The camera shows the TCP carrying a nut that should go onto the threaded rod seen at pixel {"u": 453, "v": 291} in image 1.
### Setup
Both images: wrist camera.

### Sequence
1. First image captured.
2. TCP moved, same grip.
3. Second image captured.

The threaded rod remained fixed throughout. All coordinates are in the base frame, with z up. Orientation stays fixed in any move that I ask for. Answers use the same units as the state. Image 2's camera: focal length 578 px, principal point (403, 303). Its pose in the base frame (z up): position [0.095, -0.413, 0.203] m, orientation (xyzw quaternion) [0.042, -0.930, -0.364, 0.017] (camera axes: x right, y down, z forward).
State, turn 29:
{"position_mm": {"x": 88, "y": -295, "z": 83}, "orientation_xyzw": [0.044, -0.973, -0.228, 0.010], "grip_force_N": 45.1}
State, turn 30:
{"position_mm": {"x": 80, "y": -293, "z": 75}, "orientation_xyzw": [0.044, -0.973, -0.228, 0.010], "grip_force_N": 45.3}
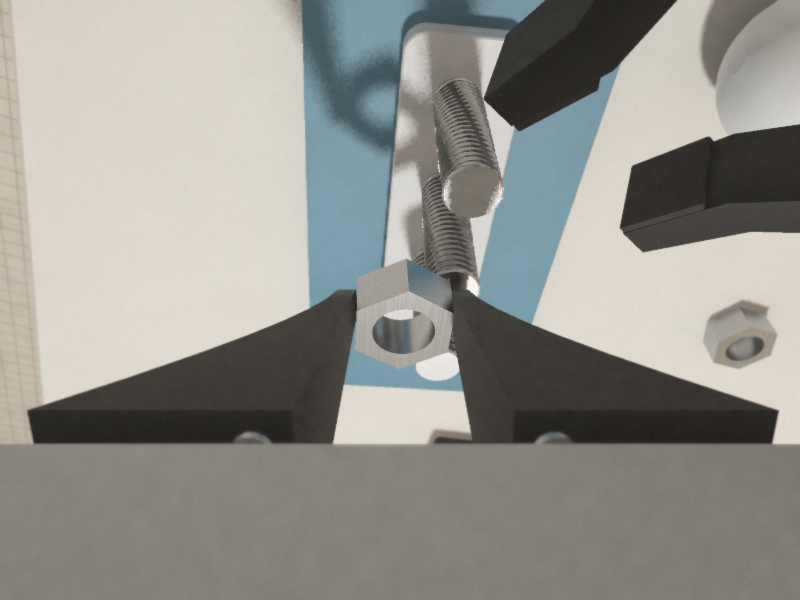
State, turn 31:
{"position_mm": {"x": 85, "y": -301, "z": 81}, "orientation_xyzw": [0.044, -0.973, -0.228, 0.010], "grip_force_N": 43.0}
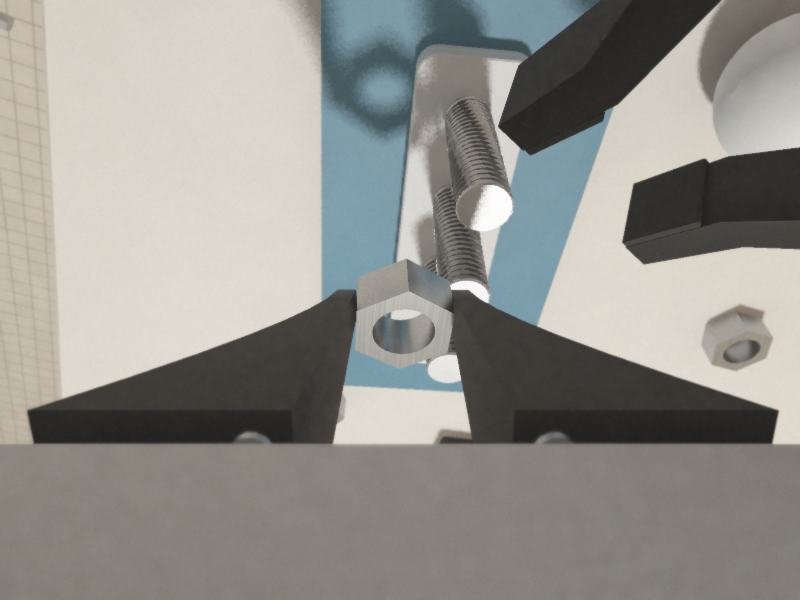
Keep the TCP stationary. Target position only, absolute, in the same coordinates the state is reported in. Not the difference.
{"x": 85, "y": -301, "z": 81}

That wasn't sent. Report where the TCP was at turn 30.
{"x": 80, "y": -293, "z": 75}

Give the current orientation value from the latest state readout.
[0.044, -0.973, -0.228, 0.010]
